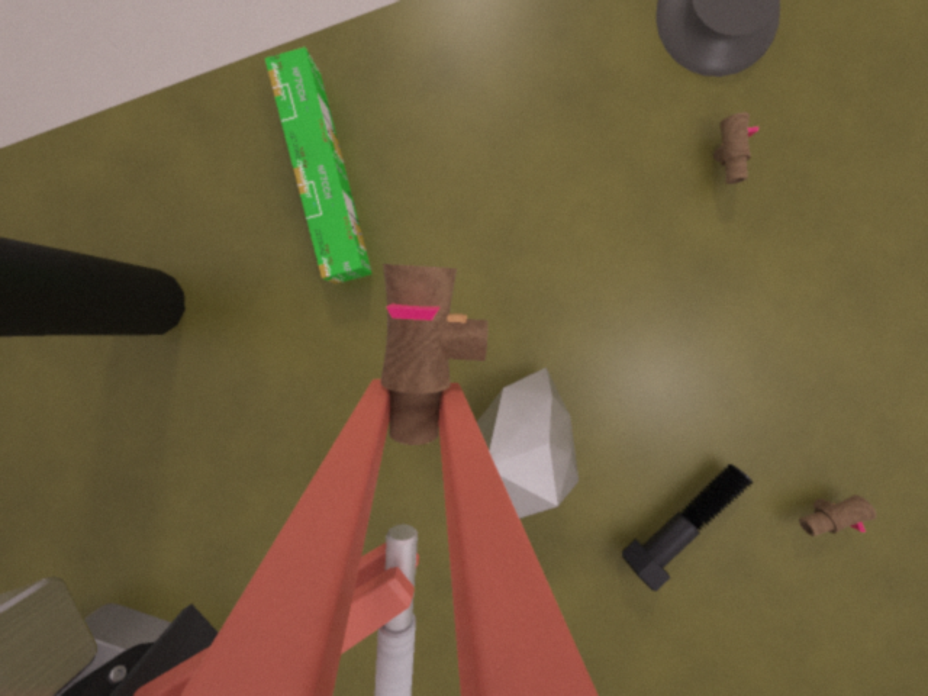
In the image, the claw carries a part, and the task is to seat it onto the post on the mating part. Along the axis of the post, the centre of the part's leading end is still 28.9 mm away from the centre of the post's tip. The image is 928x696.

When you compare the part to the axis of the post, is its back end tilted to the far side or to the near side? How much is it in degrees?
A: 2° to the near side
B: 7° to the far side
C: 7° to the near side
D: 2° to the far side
A
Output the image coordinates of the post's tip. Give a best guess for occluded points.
[402, 532]
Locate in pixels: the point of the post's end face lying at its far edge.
[403, 524]
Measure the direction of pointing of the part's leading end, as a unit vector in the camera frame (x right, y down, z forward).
[-0.06, 0.98, 0.20]
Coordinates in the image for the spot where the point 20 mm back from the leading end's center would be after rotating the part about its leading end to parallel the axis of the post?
[418, 361]
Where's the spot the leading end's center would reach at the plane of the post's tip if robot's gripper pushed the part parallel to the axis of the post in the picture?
[407, 532]
